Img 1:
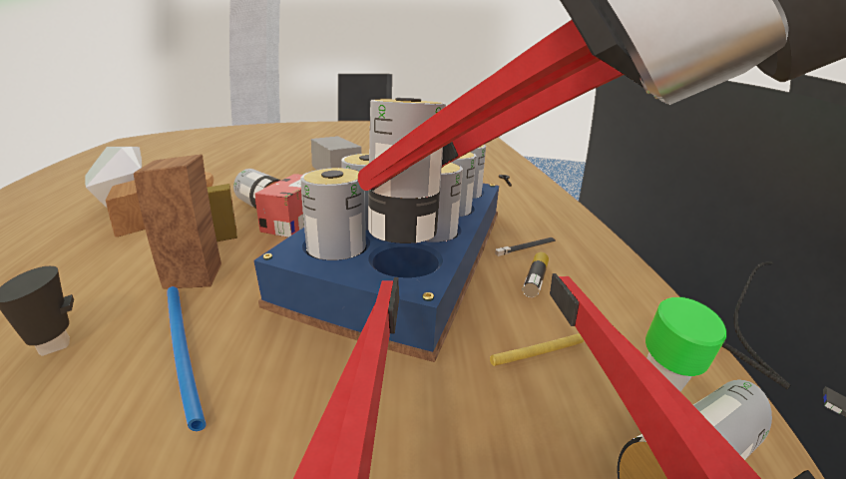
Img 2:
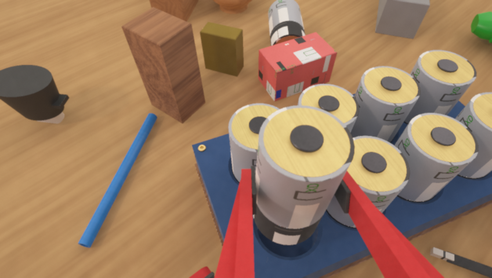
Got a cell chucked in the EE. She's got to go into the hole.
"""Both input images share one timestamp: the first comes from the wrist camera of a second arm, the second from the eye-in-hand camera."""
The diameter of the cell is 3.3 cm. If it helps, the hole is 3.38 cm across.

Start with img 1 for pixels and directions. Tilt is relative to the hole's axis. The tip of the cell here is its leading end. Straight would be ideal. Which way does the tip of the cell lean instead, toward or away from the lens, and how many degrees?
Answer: Toward the lens, 2°

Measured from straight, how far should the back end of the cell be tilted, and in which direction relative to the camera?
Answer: 2°, toward the camera

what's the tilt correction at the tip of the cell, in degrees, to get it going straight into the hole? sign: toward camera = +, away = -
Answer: -2°

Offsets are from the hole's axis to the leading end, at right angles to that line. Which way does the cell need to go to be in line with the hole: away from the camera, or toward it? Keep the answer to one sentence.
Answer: It needs to go away from the camera.

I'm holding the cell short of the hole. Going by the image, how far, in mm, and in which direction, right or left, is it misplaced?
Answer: 1.7 mm, left
